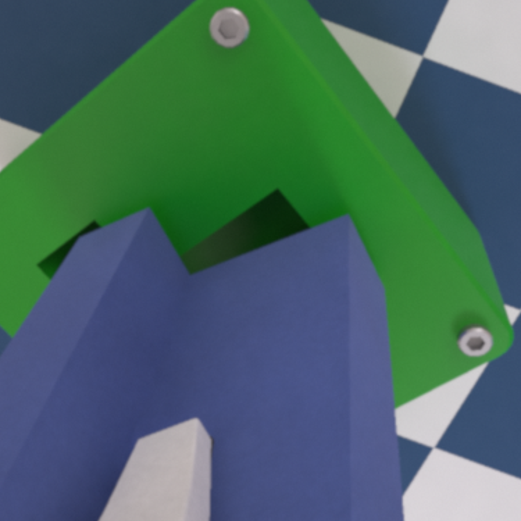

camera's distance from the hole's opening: 11.9 cm
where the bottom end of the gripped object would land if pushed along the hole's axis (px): (250, 288)
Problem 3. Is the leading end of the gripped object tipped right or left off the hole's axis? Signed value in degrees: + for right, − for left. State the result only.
-1
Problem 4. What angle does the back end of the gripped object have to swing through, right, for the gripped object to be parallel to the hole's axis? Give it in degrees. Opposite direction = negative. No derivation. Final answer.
-1
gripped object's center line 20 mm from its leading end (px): (231, 376)
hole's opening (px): (207, 291)
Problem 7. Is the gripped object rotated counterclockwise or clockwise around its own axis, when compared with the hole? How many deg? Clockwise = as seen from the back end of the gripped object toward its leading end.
12° clockwise
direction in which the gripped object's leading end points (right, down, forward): [0.14, -0.48, 0.87]
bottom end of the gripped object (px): (248, 295)
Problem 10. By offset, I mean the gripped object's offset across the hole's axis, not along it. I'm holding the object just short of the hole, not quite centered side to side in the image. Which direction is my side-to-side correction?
Leftward.
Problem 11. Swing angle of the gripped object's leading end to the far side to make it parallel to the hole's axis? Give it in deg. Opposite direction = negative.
2
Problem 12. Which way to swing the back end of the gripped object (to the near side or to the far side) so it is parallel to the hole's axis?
near side
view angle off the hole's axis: 32°
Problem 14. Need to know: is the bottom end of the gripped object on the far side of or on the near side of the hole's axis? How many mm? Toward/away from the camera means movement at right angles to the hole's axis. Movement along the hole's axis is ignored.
2.7 mm to the near side
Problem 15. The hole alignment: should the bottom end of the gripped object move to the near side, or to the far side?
far side
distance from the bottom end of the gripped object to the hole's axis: 7.0 mm
